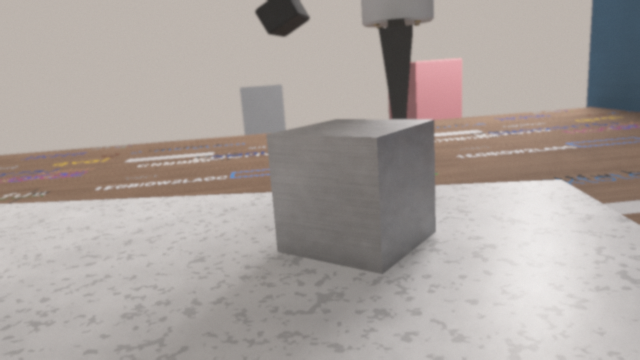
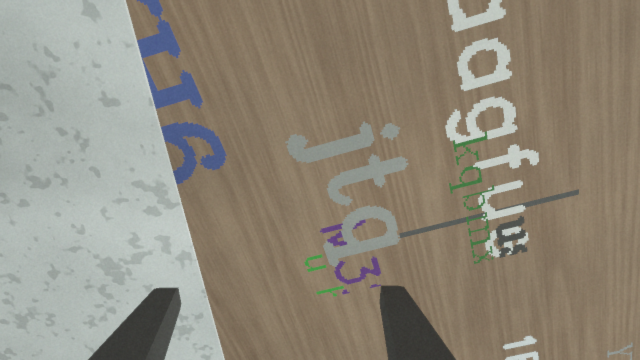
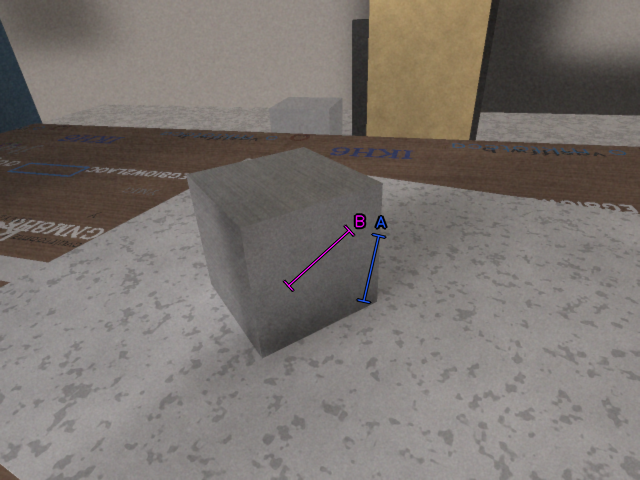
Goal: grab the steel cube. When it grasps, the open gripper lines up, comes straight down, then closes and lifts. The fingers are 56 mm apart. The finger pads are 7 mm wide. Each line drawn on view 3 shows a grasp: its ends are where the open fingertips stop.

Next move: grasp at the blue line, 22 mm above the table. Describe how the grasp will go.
It slips out of the fingers as they lift.
